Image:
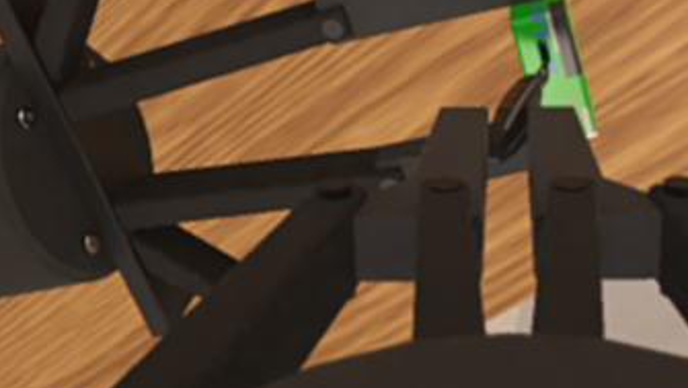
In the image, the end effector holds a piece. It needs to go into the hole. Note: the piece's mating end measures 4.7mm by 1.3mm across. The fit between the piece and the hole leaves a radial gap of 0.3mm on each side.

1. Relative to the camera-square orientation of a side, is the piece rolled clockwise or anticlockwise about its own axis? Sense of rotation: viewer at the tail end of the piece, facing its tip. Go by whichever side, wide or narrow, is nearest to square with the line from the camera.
Anticlockwise
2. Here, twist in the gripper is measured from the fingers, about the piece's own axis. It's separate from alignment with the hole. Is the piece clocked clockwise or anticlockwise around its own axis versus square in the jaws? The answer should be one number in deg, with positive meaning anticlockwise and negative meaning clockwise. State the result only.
0
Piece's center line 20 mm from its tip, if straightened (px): (549, 113)
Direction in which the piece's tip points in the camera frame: [0.31, -0.46, 0.83]
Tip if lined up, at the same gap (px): (544, 65)
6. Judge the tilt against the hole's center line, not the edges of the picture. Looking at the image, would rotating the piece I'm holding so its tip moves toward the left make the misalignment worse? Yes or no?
No
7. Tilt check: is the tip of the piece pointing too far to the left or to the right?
right
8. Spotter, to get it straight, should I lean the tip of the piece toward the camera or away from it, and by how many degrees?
Away from the camera, 4°
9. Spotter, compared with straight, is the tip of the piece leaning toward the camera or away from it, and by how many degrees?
Toward the camera, 4°
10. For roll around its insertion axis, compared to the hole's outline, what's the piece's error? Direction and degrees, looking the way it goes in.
Clockwise 15°
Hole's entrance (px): (543, 51)
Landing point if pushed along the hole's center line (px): (545, 56)
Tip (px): (546, 70)
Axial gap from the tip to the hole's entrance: 7.5 mm
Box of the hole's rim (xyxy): [537, 39, 550, 63]
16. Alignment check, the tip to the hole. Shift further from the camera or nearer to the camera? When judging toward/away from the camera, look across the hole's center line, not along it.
Nearer
